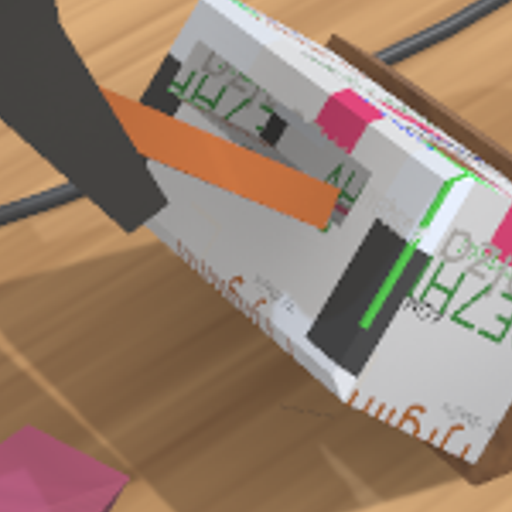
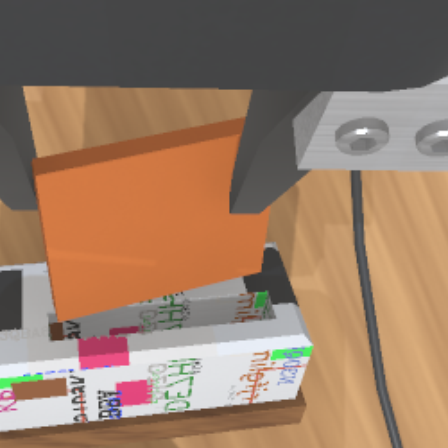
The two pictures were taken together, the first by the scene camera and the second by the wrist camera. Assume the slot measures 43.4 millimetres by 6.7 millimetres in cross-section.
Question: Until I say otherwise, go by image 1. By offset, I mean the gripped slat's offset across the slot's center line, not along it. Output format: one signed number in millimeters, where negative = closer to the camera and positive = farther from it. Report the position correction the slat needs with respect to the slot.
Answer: -1

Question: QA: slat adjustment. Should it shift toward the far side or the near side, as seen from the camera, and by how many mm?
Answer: Near side, 1 mm

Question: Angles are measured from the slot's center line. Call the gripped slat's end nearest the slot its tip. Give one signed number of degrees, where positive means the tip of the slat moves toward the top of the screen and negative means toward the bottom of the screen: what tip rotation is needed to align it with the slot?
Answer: -3

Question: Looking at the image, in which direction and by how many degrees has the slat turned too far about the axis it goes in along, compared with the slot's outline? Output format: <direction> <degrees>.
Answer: counterclockwise 10

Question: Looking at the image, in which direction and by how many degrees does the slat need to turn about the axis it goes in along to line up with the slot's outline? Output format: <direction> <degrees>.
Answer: clockwise 10

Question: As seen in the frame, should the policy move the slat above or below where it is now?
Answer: Above

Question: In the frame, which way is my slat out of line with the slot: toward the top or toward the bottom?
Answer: bottom

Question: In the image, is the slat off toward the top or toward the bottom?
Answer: Bottom

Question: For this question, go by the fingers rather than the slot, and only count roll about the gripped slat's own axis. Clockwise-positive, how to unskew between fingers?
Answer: +18°
